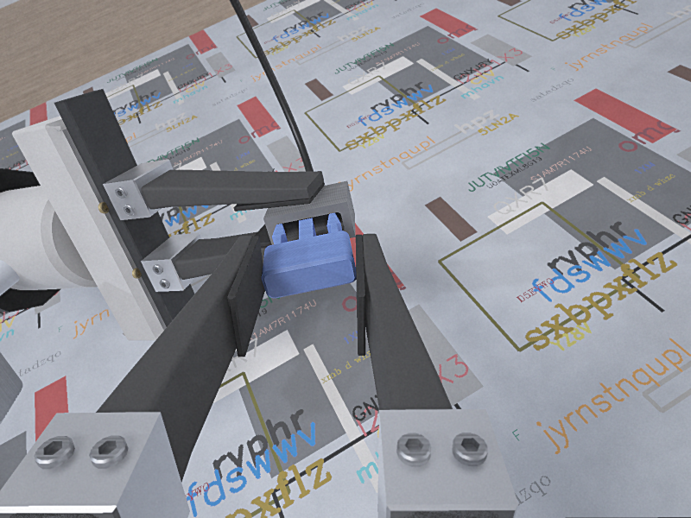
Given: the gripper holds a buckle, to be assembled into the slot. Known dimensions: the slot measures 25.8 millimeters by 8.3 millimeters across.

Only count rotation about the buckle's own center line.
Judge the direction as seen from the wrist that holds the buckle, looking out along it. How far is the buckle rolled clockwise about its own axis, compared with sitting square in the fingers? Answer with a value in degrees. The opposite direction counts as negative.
-9
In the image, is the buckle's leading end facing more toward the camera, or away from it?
away
